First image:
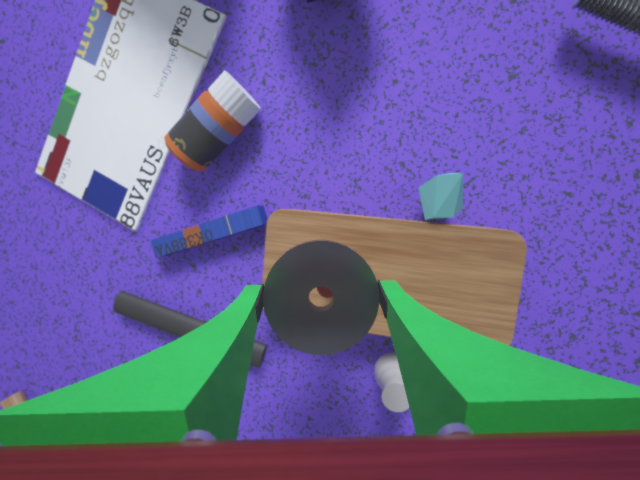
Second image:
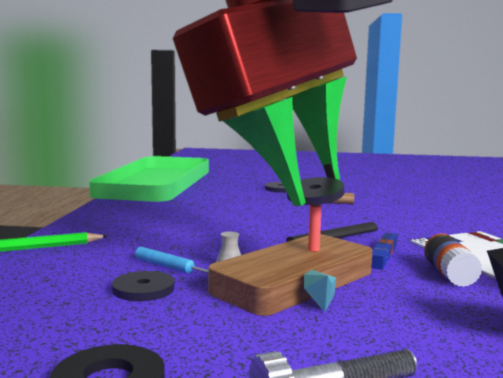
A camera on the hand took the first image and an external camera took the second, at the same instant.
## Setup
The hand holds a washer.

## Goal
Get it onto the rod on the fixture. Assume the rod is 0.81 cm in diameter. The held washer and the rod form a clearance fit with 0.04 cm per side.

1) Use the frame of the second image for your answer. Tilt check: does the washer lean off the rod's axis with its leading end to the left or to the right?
right

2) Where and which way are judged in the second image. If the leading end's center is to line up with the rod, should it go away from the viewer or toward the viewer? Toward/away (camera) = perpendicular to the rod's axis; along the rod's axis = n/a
toward

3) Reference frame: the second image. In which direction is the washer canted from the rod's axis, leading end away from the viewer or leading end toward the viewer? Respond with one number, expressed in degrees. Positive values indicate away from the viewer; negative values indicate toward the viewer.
9

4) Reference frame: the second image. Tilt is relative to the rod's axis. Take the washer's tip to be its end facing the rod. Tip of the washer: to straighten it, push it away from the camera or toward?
Toward
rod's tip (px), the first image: [326, 288]
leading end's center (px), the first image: [320, 294]
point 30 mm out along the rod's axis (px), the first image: [310, 310]
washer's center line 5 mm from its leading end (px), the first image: [321, 298]
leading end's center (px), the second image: [315, 194]
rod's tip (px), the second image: [315, 205]
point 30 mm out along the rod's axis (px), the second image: [317, 162]
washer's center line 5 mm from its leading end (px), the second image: [315, 187]
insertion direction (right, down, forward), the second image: [-0.02, 0.98, 0.20]
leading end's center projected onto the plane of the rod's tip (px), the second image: [315, 204]
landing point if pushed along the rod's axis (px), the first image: [324, 290]

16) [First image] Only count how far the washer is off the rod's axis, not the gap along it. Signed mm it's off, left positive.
1 mm

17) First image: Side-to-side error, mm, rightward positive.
-1 mm
